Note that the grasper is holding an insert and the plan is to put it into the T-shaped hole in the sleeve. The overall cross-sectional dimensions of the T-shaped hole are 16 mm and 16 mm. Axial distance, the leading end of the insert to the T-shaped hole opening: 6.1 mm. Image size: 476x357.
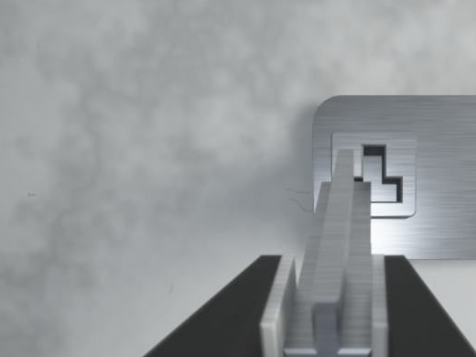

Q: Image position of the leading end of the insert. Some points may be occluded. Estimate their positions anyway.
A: (346, 173)
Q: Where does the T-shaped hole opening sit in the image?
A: (373, 173)
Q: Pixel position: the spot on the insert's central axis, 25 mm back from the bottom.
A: (342, 203)
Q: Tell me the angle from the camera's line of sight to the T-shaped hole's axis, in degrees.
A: 6
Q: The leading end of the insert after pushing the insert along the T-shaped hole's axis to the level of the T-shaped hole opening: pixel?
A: (346, 175)
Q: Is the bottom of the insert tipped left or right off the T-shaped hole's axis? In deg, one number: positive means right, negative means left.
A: 1
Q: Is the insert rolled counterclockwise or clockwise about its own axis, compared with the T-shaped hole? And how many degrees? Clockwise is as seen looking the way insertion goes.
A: 0°
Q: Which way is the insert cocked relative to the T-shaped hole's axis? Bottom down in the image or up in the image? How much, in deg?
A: 23° up
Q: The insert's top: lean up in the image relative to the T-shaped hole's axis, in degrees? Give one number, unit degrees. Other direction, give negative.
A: -23
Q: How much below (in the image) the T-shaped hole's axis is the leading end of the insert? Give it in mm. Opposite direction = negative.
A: 0.6
